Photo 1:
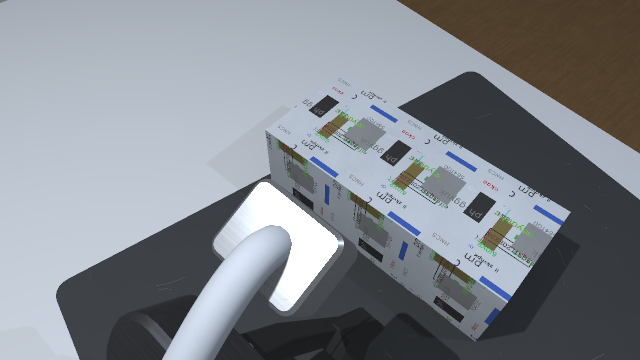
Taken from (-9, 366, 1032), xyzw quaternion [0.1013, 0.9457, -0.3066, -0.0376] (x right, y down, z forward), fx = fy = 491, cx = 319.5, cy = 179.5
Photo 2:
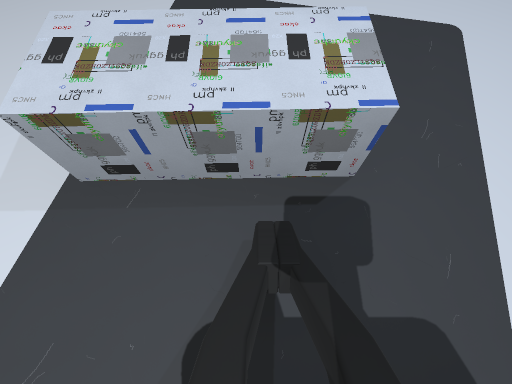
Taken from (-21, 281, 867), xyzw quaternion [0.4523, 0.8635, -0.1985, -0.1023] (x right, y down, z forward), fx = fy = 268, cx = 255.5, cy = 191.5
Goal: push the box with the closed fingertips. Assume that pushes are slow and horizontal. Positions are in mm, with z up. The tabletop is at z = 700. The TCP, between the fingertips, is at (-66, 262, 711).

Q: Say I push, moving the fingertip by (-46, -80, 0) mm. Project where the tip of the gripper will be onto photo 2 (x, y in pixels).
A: (215, 123)

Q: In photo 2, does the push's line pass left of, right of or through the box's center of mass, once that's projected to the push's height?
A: Through it

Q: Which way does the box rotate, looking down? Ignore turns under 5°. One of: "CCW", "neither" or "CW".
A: neither
